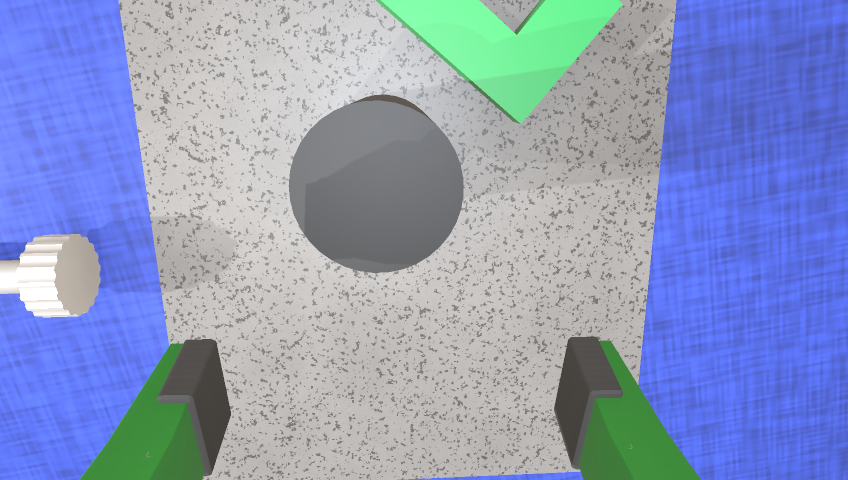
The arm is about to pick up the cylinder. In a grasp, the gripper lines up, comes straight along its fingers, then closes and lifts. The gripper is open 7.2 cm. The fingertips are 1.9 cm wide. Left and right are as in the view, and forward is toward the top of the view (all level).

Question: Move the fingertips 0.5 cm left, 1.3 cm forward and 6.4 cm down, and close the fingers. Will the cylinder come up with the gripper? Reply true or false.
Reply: false

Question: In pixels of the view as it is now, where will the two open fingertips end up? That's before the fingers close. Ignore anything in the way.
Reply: (263, 239) and (490, 240)

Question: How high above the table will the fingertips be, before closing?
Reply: 10.2 cm
